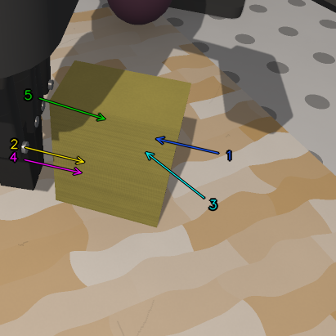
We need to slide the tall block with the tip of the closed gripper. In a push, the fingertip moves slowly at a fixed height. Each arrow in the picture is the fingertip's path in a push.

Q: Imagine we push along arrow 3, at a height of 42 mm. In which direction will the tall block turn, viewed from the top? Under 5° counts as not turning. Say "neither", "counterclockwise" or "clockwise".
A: neither
